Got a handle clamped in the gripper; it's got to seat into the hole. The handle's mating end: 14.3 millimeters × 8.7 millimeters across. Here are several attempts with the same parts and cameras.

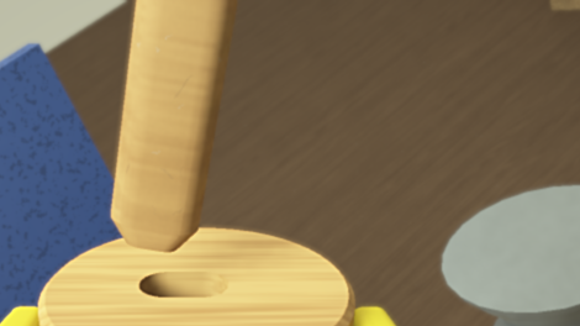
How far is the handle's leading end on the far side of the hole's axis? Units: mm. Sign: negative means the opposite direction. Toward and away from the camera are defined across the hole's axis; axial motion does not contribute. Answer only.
-1.4
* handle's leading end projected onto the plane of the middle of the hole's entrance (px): [154, 289]

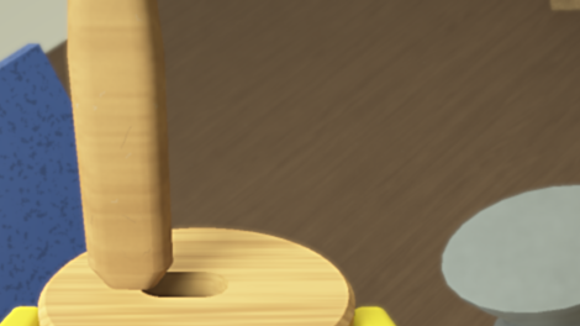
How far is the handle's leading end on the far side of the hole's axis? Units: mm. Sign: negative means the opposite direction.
1.2
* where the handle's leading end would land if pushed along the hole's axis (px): [132, 283]

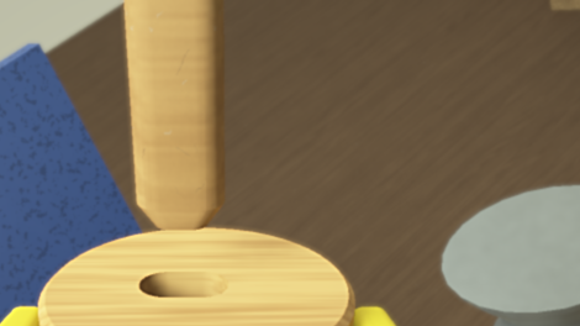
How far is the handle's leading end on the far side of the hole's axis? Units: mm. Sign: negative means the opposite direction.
0.0
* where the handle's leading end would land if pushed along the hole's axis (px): [183, 284]

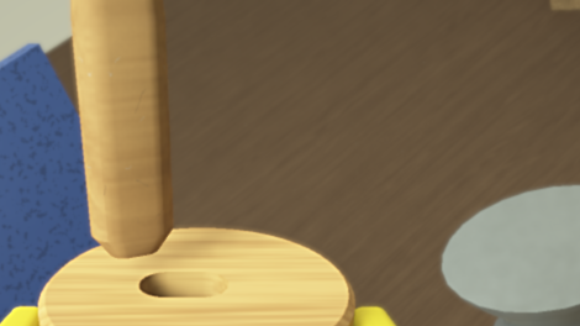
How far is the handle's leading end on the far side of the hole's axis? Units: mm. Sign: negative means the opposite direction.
5.5
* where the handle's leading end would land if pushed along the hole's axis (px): [135, 272]

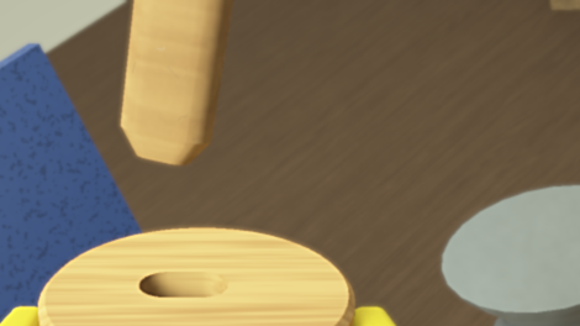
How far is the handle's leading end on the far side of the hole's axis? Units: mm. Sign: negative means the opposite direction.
-0.7
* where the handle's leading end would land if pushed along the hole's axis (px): [168, 286]

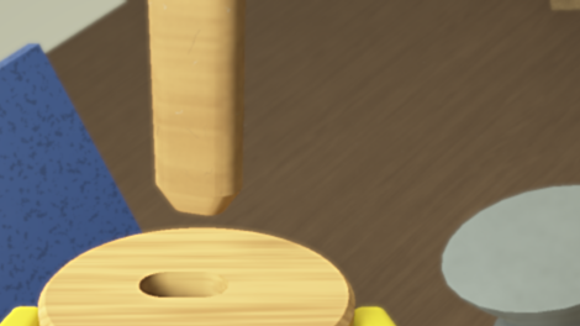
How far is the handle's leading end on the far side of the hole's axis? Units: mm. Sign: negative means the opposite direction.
-0.2
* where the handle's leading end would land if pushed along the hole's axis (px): [201, 284]
